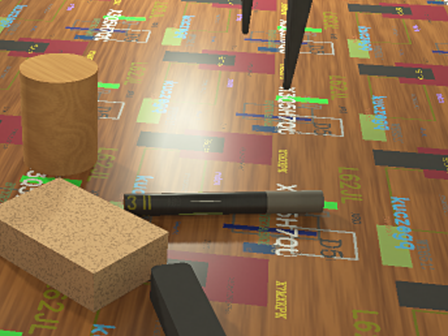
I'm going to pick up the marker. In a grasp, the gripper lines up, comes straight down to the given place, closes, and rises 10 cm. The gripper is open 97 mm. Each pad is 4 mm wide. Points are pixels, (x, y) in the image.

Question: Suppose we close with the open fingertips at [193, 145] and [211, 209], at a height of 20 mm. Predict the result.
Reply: The fingers miss it, and close on air.
